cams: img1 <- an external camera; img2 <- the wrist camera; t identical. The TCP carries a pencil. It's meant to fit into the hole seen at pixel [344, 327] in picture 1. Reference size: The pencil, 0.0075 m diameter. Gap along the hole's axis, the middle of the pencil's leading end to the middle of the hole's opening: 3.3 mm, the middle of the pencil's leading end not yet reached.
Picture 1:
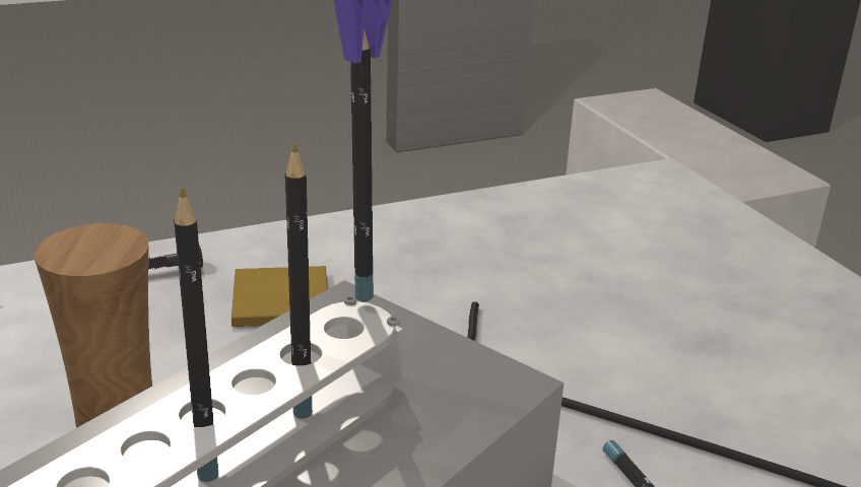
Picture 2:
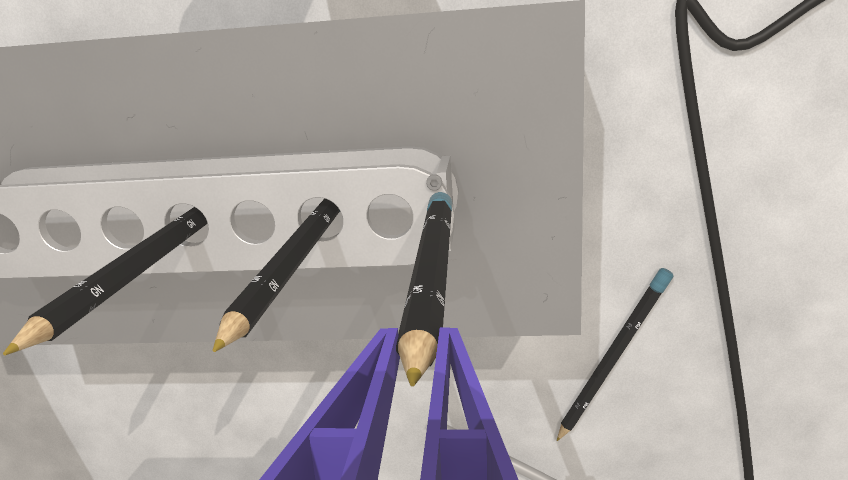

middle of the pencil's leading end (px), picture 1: (364, 298)
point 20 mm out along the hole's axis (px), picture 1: (343, 283)
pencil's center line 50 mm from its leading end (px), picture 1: (362, 182)
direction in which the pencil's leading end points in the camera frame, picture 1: [-0.01, 0.91, 0.41]
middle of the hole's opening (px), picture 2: (389, 217)
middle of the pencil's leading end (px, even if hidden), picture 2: (440, 202)
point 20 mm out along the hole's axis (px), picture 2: (379, 237)
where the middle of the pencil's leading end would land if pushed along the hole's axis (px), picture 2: (441, 200)
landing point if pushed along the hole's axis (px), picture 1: (364, 305)
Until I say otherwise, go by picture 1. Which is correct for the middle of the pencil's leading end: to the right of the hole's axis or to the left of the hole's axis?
right
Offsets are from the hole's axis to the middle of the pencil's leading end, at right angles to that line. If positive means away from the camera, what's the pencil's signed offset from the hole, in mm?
+16.2 mm
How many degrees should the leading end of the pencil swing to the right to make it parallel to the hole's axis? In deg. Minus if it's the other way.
-1
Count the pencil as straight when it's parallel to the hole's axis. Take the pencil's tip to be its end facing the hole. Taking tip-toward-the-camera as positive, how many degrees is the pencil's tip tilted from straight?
4 degrees
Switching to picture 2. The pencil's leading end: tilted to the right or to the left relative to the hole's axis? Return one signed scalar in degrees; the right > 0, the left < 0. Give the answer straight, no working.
-1
